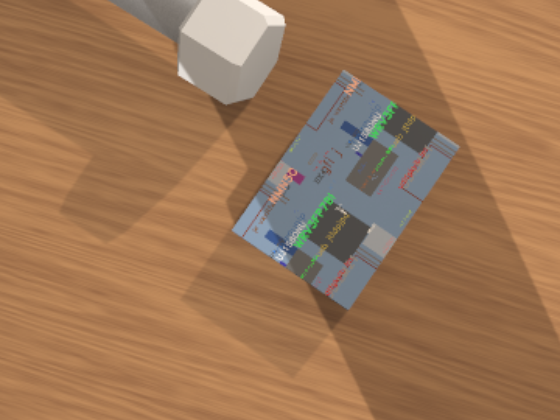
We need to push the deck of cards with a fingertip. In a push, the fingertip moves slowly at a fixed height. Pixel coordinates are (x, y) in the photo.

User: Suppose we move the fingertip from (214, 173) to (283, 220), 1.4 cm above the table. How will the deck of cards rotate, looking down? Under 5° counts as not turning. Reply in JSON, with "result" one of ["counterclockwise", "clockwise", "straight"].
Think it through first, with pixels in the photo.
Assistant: In the photo, it goes mostly right.
The center of mass is at (345, 192).
The push's line passes below the center of mass.
Pushing right, below the center of mass, turns it counterclockwise.
Answer: {"result": "counterclockwise"}
